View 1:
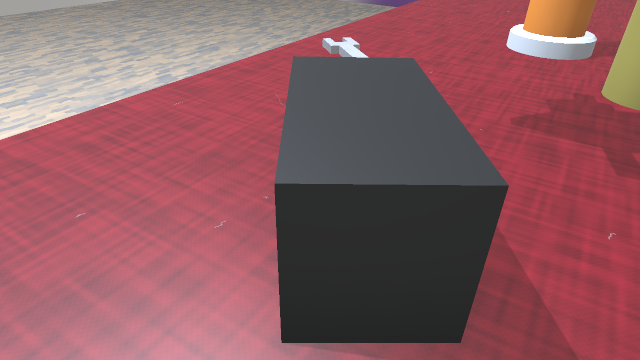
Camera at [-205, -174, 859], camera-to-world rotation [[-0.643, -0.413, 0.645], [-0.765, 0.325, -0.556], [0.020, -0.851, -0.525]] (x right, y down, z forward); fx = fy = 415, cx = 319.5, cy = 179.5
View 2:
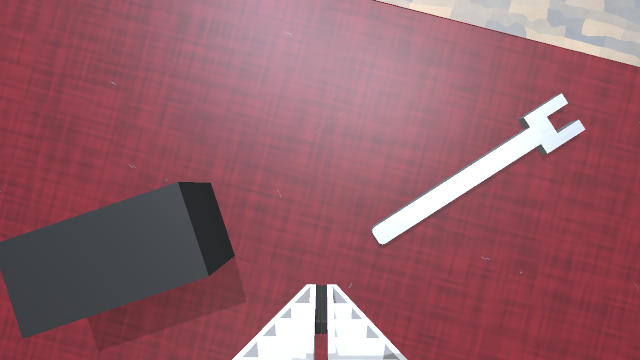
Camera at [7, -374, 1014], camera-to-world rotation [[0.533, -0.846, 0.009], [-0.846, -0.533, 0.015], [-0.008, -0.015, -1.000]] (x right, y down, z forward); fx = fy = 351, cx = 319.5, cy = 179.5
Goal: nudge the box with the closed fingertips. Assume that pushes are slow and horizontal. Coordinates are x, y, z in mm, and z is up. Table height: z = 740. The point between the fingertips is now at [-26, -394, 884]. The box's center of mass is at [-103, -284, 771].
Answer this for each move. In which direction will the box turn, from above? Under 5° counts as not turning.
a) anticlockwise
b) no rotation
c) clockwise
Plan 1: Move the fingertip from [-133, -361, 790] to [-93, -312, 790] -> a
